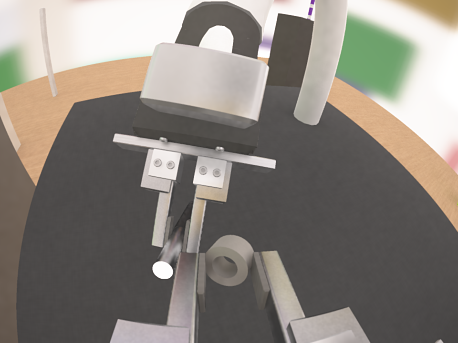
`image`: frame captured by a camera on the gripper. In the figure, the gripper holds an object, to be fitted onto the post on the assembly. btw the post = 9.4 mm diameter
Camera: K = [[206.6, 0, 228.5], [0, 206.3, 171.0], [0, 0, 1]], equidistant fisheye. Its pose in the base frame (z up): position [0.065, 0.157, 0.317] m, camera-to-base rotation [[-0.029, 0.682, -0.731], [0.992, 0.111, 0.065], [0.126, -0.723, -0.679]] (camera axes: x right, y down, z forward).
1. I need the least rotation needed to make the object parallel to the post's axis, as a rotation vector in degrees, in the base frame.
[-14, -5, 17]
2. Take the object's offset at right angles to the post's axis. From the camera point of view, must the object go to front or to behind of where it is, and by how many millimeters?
To behind, 17.3 mm
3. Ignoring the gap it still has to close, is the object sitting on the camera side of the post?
Yes
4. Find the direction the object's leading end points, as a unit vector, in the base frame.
[-0.77, 0.37, -0.52]
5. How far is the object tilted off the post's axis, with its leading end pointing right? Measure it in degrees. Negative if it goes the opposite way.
+21
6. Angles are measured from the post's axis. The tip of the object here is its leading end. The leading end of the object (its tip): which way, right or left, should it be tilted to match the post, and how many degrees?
Left, 21°
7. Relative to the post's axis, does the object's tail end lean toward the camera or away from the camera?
Away
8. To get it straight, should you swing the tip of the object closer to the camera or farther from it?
farther
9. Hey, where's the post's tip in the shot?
(162, 270)
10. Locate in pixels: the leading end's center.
(233, 253)
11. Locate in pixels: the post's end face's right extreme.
(172, 272)
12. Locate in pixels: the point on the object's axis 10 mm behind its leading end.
(225, 266)
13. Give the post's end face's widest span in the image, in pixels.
21 px
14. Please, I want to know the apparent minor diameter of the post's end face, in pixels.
16 px
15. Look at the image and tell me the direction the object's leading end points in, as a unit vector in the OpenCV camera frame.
[0.32, -0.11, 0.94]
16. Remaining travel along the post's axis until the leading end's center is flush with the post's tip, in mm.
3.3 mm
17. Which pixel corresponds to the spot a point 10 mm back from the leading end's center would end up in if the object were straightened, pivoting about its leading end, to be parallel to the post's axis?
(235, 265)
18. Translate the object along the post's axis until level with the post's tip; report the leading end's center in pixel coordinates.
(233, 250)
